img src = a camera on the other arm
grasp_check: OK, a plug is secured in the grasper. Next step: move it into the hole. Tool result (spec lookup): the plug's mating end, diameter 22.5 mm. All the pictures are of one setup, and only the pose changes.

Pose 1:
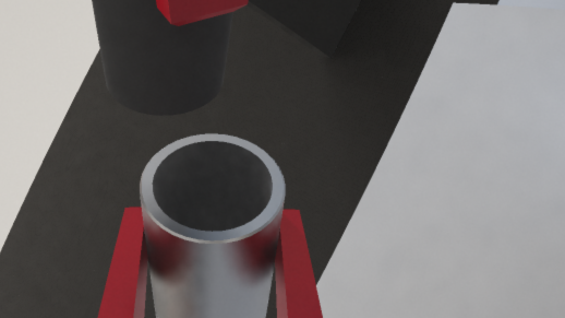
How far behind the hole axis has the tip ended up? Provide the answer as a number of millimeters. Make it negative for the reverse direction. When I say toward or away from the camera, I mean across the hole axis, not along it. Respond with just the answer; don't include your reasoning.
4.9
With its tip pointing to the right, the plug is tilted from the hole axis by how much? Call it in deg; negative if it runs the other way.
-2
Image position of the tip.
[164, 75]
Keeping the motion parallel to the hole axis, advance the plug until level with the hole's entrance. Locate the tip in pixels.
[170, 165]
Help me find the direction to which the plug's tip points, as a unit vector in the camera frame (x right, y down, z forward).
[-0.03, 0.61, 0.79]

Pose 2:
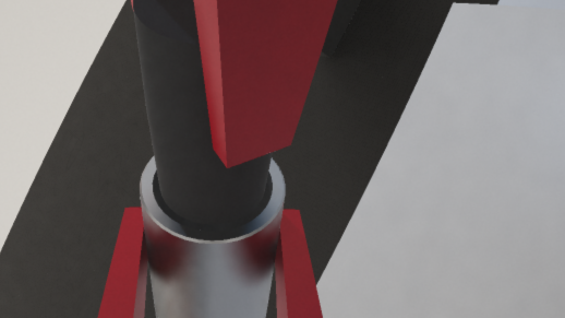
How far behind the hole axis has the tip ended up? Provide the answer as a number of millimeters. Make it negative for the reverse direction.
0.0
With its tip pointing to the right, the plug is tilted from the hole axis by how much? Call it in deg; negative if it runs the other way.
0
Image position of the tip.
[212, 182]
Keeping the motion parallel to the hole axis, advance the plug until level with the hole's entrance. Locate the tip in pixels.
[212, 183]
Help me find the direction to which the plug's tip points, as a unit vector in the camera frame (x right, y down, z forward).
[0.00, 0.62, 0.78]

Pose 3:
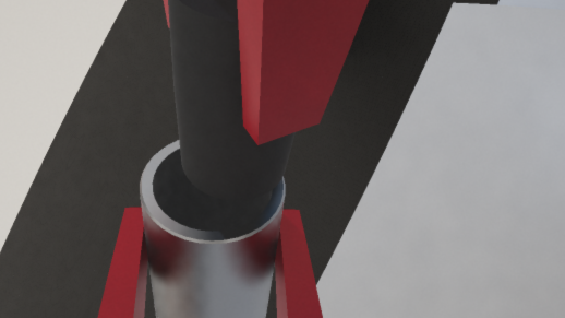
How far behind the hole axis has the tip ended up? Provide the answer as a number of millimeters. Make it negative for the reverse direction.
3.9
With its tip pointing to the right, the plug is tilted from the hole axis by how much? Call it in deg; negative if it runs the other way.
-1
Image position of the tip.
[233, 159]
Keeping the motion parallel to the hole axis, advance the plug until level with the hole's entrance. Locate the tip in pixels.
[233, 169]
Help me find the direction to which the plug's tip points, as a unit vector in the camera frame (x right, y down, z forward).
[-0.02, 0.59, 0.80]

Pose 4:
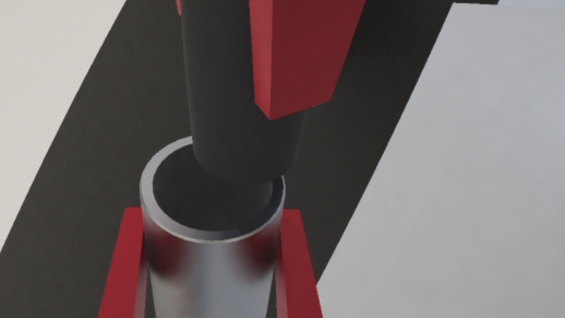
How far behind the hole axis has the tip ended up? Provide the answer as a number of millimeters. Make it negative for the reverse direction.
6.0
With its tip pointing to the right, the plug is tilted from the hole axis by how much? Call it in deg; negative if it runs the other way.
0
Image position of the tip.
[245, 145]
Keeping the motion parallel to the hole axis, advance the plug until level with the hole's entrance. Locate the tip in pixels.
[244, 161]
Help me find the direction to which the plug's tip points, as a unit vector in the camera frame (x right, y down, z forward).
[0.00, 0.62, 0.78]

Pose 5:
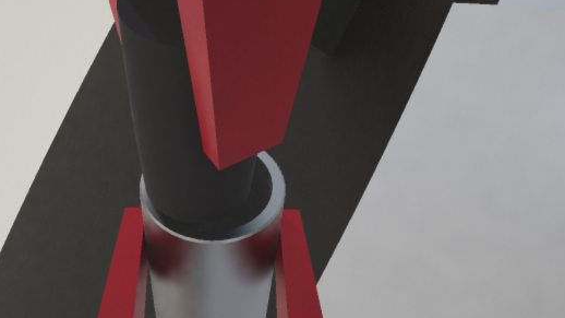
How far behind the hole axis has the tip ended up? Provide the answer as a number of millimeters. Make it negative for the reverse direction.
0.0
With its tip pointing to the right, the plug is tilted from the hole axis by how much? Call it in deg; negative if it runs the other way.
-1
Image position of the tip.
[197, 180]
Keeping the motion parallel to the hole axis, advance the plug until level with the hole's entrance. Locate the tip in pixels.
[197, 183]
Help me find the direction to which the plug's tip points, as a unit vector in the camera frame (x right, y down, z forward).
[-0.02, 0.60, 0.80]

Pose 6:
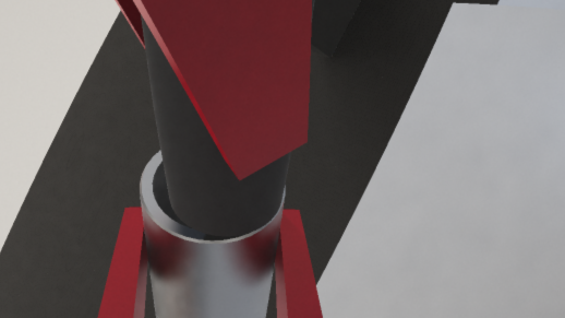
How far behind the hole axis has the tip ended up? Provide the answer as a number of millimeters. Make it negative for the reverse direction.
-6.5
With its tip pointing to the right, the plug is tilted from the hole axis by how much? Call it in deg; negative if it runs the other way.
1
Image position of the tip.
[225, 192]
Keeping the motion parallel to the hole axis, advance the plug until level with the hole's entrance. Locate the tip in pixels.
[225, 209]
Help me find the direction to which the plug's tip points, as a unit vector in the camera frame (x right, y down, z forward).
[0.02, 0.65, 0.76]

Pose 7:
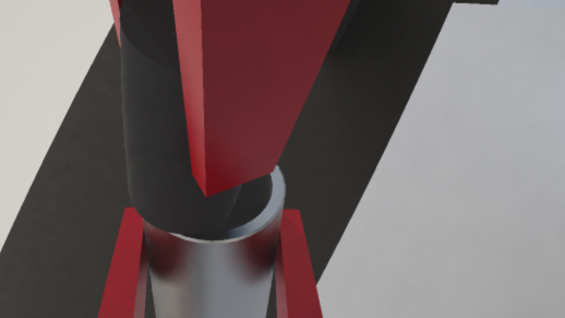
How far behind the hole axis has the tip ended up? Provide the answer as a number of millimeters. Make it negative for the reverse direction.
-2.5
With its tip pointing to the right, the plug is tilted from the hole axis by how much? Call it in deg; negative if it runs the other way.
-6
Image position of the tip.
[182, 187]
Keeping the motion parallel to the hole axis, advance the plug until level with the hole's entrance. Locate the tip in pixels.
[183, 193]
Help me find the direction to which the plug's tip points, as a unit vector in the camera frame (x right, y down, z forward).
[-0.11, 0.54, 0.83]

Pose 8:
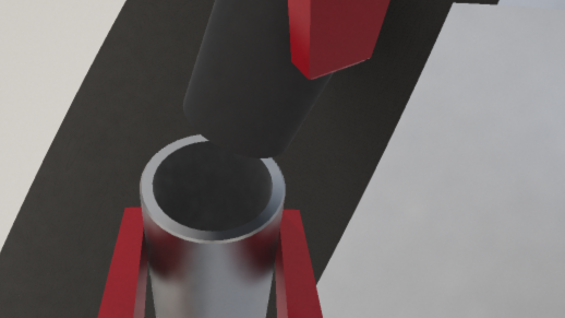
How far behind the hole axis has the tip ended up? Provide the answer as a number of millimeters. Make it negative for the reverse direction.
2.4
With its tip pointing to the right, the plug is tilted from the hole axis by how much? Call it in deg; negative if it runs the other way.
-19
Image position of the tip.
[237, 120]
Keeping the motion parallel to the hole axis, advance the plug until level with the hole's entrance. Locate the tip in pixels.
[234, 174]
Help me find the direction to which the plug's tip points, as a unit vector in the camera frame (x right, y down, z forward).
[-0.33, 0.69, 0.64]
